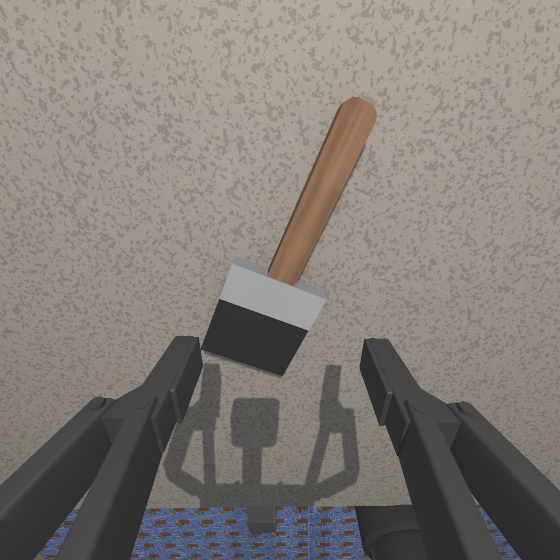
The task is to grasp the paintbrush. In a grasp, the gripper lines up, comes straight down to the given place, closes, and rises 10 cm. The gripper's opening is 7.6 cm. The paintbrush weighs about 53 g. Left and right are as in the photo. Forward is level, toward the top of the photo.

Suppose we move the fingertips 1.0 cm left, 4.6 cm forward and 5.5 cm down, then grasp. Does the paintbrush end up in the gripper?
Yes.
